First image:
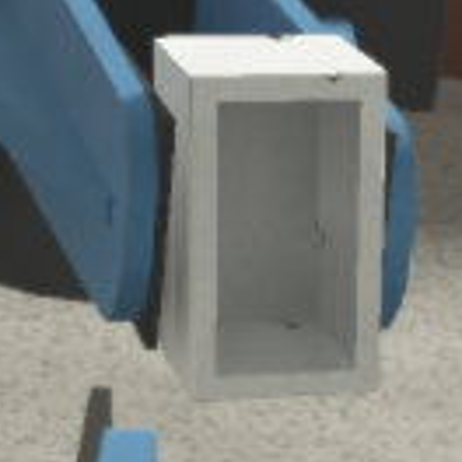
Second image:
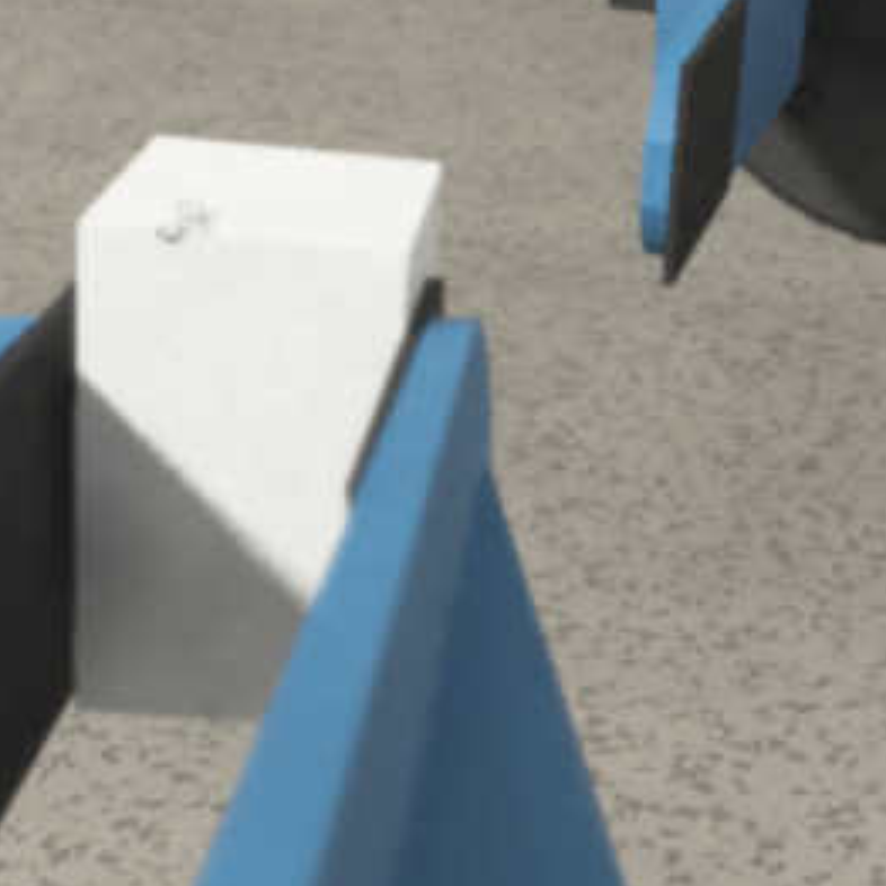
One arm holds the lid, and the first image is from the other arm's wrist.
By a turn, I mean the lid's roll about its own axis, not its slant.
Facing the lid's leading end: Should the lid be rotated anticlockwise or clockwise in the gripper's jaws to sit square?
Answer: Clockwise
